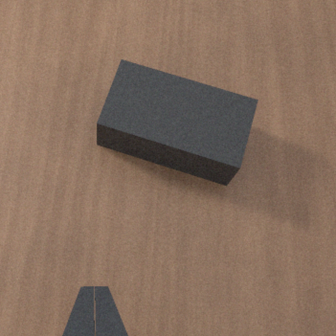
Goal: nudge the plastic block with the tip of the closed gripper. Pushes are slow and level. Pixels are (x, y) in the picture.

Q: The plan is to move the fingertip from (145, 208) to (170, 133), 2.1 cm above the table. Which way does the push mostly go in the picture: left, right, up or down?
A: up

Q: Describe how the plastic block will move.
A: It slides along with almost no turn.
